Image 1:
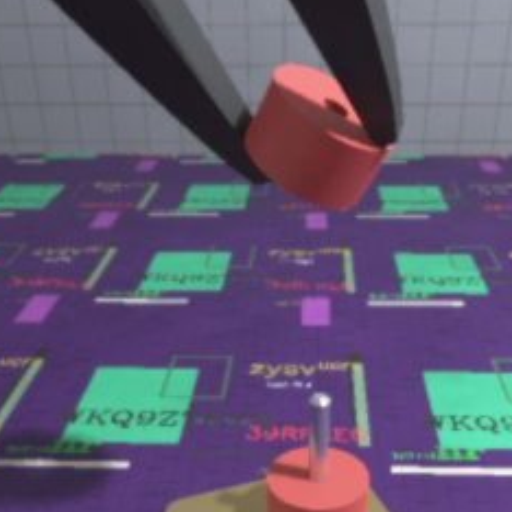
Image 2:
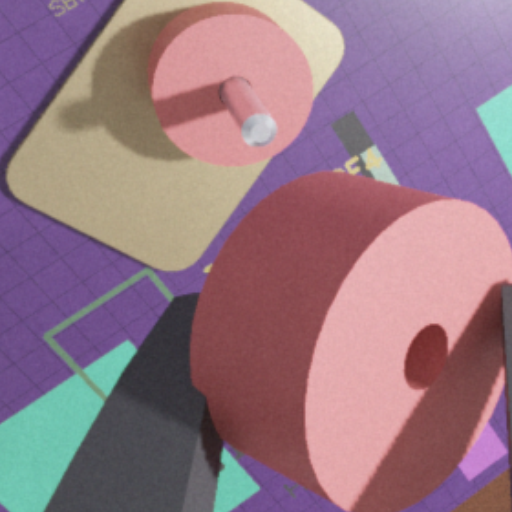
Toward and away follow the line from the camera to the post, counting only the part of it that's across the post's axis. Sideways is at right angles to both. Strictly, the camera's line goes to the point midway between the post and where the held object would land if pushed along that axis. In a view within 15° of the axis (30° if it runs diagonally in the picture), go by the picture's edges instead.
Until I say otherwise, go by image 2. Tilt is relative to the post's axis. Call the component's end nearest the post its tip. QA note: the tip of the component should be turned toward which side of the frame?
Right
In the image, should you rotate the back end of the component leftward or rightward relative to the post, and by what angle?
Leftward, 29°
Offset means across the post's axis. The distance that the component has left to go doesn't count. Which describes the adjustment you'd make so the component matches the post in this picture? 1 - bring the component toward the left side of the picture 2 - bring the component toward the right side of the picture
2
